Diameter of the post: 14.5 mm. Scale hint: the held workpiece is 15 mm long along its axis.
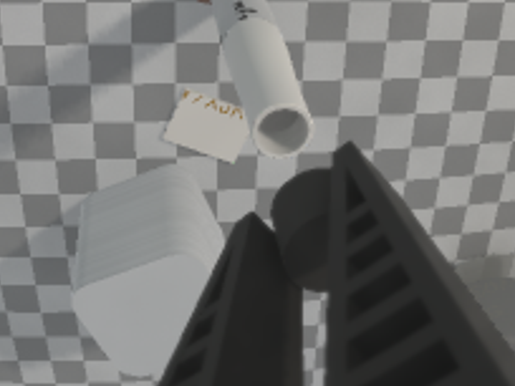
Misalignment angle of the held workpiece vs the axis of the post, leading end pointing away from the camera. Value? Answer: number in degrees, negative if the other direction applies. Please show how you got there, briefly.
Leading end at (318, 207)
10 mm back along its center line: (329, 236)
If it were straight, that would be at (328, 236)
The difference has a component of 0.1 px farther from the camera
At about 4.0 px/mm, that's 0.1 / 4.0 = 0.0 mm
Its back end leans asin(0.0 / 10) = 0° that way
Final answer: 0
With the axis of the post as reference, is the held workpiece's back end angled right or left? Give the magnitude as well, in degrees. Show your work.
Leading end at (318, 207)
10 mm back along its center line: (329, 236)
If it were straight, that would be at (328, 236)
The difference has a component of 0.1 px right
At about 5.22 px/mm, that's 0.1 / 5.22 = 0.0 mm
Its back end leans asin(0.0 / 10) = 0° that way
Final answer: 0°
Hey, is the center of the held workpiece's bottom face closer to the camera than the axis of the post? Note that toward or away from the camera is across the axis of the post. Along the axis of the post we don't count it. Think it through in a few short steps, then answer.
Leading end at (318, 207), post at (283, 132)
Gap along the axis ≈ 23.0 mm
Pushed straight on, it lands at (297, 151)
Its miss has a component of 22.6 px farther from the camera
Scale that way ≈ 3.75 px/mm
Offset = 22.6 / 3.75 = 6.0 mm
Final answer: no
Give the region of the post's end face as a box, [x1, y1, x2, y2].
[251, 103, 314, 159]
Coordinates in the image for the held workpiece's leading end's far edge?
(330, 242)
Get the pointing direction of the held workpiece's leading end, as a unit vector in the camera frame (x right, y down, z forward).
[-0.21, -0.39, 0.90]
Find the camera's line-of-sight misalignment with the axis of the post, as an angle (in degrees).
30°
